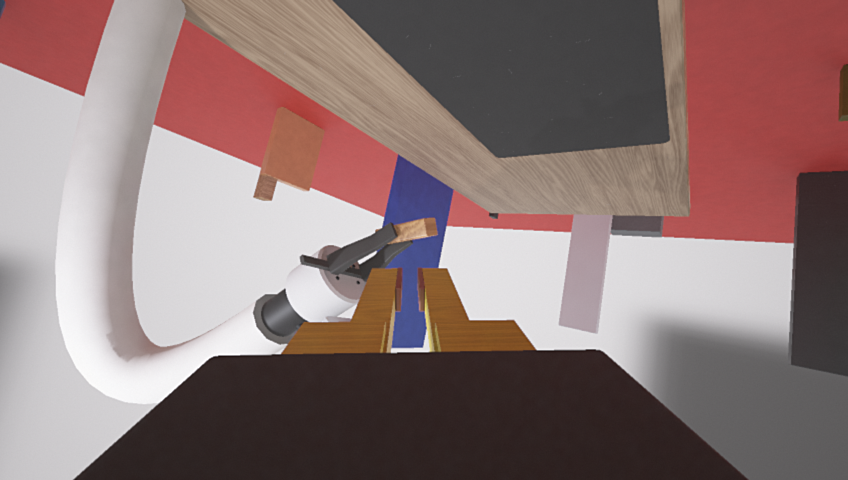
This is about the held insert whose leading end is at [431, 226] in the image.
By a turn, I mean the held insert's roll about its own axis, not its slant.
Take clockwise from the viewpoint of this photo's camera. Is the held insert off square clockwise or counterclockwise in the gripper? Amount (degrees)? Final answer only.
Counterclockwise, 19 degrees

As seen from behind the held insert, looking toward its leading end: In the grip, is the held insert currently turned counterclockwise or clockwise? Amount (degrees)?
Clockwise, 19 degrees
